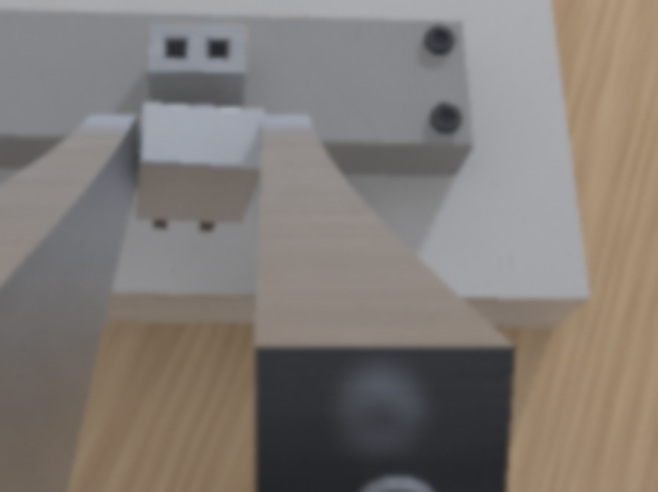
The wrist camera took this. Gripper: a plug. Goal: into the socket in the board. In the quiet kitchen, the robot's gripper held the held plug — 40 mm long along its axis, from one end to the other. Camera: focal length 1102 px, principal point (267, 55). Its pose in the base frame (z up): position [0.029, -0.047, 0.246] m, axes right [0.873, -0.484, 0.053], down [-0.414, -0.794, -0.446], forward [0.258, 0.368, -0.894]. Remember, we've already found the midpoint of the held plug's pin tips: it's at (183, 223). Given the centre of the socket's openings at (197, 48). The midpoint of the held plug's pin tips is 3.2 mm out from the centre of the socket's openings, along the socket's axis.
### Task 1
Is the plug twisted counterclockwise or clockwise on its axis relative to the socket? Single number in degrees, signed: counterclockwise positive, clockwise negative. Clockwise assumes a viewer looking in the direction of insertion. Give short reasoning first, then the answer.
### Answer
Across its bottom, its midline runs from (152, 222) to (213, 224)
Matched to the socket, that would run from (152, 222) to (213, 224)
So it's rolled about 0°
So: 0
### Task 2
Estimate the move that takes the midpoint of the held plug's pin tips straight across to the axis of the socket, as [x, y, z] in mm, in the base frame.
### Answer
[18.4, 30.3, 0.0]
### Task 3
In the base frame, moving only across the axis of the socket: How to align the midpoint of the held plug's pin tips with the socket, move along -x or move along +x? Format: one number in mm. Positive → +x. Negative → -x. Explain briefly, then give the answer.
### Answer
Move right ≈ 3.3 mm, along [0.90, -0.44, 0.00]
Move to the far side ≈ 35.3 mm, along [0.44, 0.90, 0.00]
x: 3.3 × 0.9 + 35.3 × 0.44 = 18.5 mm
So: 18.5
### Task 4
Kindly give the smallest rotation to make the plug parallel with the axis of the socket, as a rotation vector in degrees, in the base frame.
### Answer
[-2, -4, 0]
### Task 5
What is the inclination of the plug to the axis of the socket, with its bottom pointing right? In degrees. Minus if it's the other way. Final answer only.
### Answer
-5
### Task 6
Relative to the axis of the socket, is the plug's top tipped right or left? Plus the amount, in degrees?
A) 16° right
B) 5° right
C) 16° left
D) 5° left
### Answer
B
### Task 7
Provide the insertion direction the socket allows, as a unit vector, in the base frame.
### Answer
[0.00, 0.00, -1.00]
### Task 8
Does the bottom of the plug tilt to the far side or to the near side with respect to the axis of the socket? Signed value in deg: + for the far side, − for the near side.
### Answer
0
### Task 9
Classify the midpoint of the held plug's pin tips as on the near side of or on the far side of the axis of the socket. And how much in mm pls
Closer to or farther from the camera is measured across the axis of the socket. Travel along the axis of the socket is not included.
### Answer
Near side, 35.3 mm
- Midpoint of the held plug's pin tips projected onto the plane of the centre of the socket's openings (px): (183, 228)
